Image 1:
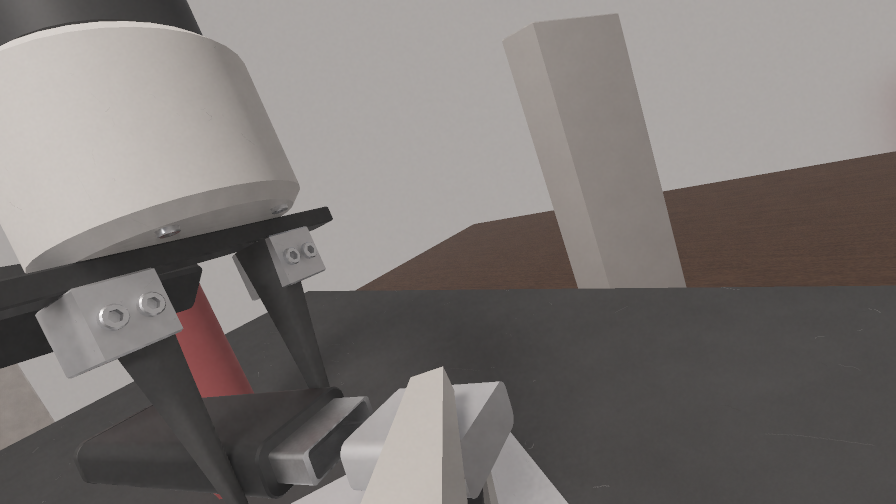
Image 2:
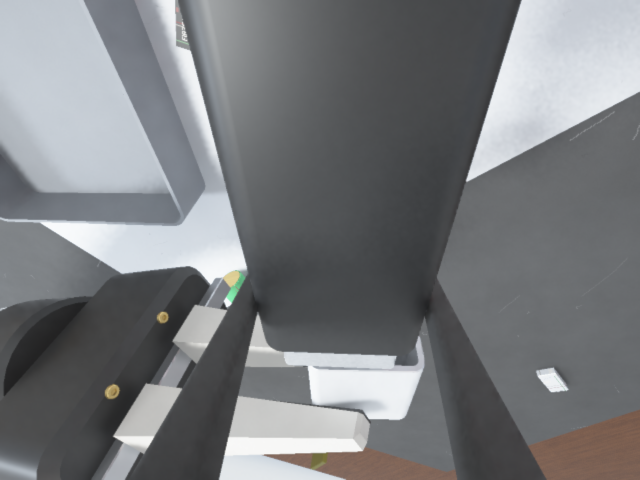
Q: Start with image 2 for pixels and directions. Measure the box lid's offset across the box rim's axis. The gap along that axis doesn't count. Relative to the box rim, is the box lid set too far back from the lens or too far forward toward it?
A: Too far back from the lens, 4.8 mm.
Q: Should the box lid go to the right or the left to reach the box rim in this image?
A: The left
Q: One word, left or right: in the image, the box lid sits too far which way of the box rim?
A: right
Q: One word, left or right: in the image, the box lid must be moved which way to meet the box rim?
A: left
